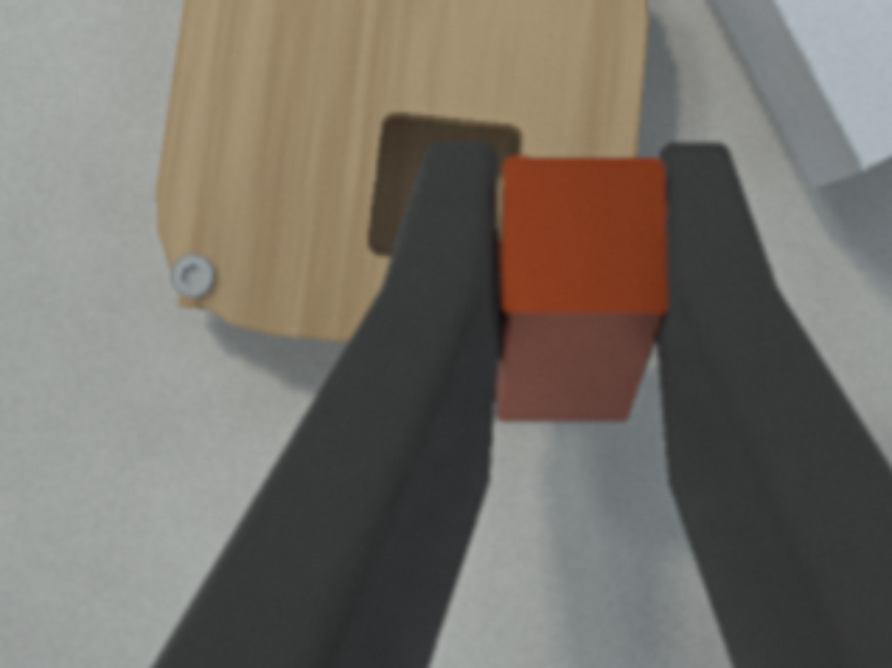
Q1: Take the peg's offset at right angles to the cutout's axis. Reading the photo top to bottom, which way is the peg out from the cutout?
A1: Toward the bottom

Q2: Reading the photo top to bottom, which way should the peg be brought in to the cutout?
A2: Toward the top

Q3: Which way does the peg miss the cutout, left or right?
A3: right

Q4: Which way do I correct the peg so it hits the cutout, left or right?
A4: left

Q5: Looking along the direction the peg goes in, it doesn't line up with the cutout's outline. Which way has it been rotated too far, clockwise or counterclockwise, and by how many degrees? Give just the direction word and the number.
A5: counterclockwise 5

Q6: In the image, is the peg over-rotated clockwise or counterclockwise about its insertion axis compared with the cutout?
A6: counterclockwise

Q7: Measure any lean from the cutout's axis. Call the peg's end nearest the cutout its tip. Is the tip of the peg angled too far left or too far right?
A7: Too far right

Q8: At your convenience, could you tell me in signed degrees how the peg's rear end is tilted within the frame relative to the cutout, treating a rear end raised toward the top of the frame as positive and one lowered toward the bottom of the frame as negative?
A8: +16°
